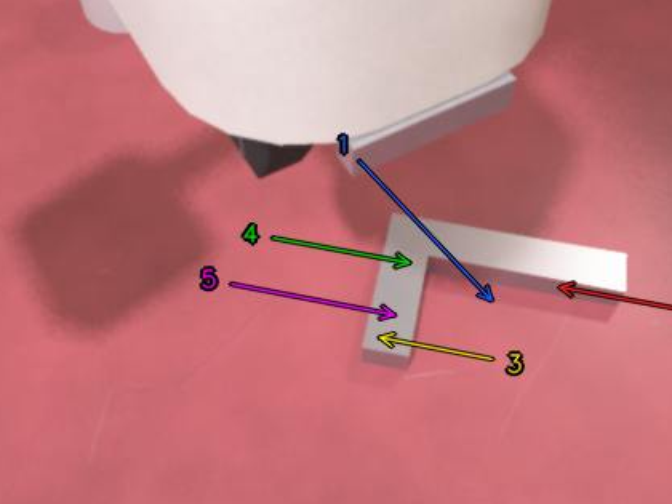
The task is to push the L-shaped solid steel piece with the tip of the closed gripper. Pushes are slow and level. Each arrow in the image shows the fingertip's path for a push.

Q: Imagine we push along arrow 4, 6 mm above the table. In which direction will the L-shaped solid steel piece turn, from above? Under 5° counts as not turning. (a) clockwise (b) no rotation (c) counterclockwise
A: b
